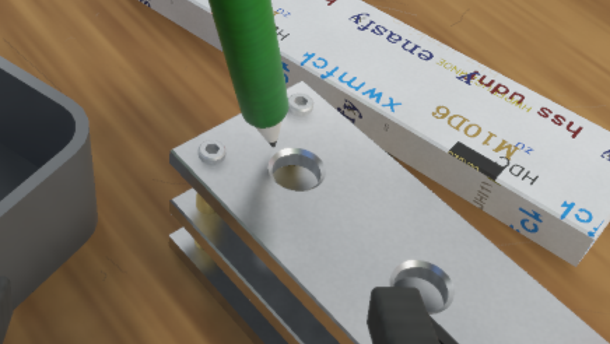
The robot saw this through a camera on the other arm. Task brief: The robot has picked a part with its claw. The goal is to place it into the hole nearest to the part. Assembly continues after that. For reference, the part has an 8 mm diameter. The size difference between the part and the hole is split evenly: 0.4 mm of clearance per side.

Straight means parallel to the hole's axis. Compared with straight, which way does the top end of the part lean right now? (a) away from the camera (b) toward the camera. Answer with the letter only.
b
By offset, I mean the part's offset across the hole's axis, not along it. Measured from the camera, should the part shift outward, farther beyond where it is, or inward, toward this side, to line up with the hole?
Inward
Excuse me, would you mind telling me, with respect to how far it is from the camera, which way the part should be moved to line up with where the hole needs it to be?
Nearer the camera
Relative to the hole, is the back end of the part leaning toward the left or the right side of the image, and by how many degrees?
Toward the left side, 8 degrees
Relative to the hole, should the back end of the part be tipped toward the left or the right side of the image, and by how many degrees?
Toward the right side, 8 degrees
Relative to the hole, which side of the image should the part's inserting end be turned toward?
Left
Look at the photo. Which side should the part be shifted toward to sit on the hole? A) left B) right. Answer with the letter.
B
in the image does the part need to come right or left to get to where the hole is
right
